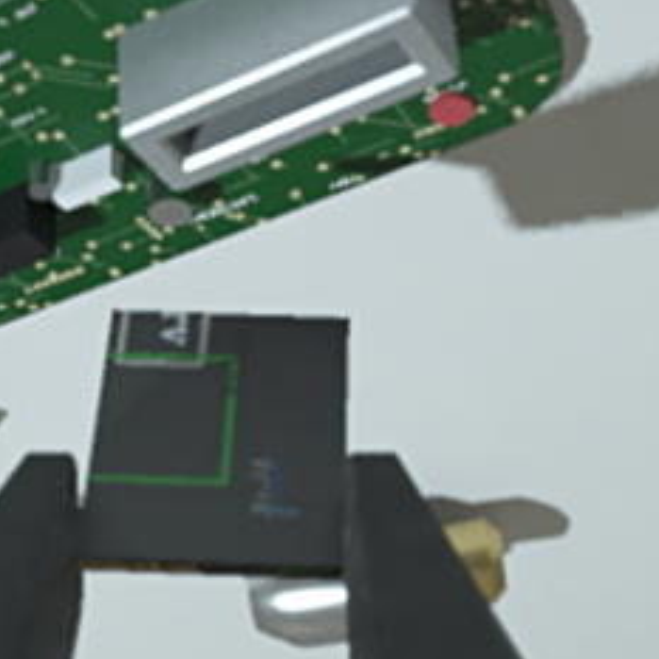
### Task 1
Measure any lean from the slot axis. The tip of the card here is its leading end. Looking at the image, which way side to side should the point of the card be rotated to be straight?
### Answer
Left
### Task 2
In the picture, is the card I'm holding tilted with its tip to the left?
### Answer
No
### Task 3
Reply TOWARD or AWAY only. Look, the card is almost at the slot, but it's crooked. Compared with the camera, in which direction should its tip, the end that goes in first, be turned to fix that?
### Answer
TOWARD
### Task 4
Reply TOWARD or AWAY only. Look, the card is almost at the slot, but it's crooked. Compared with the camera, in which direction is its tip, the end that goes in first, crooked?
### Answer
AWAY
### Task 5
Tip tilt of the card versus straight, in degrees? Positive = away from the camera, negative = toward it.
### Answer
+11.9°
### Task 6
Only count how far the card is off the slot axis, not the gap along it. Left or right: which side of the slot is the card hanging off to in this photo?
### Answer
left
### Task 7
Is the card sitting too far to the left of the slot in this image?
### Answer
Yes
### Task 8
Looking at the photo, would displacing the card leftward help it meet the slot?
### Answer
No
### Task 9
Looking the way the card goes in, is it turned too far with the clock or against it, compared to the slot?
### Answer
With it
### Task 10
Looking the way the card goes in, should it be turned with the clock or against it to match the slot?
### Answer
Against it
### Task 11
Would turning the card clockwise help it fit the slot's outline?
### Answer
No.
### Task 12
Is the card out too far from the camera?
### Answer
Yes
